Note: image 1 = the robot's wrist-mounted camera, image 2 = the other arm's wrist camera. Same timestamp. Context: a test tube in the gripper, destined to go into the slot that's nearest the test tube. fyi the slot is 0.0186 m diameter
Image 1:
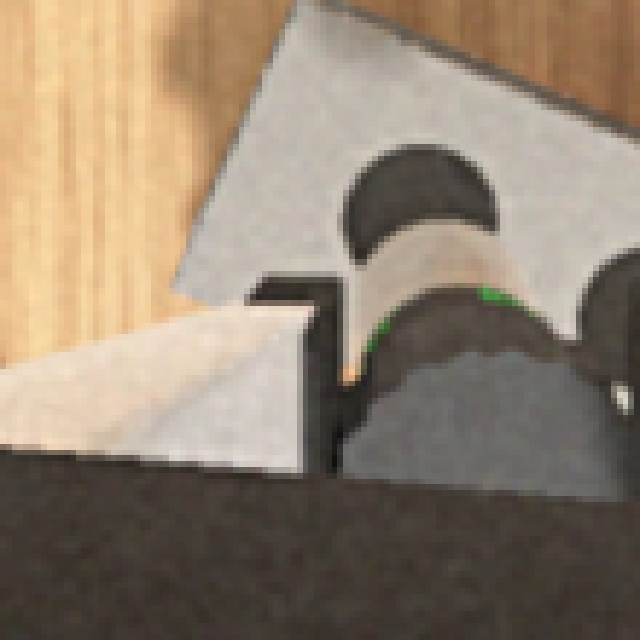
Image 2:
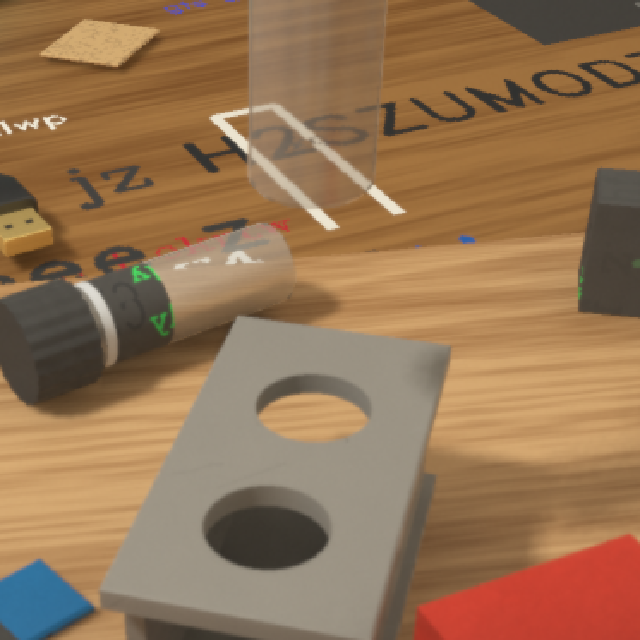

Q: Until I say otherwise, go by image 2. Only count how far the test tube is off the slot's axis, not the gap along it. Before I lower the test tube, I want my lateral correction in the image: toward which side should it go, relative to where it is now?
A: The right.
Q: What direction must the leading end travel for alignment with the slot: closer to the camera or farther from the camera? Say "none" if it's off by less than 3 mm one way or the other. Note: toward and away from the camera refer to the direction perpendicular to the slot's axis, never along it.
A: none
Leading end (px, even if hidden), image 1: (441, 308)
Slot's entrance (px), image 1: (420, 221)
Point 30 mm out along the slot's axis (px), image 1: (433, 272)
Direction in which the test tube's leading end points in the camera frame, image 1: [-0.07, -0.04, 1.00]
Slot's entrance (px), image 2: (313, 407)
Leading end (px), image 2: (311, 182)
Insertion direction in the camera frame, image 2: [0.02, 0.77, 0.64]
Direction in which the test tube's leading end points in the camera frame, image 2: [0.02, 0.77, 0.64]
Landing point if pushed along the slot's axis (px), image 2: (303, 408)
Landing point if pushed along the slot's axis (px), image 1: (422, 236)
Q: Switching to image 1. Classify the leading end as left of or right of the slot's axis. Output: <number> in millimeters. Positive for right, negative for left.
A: +0.2
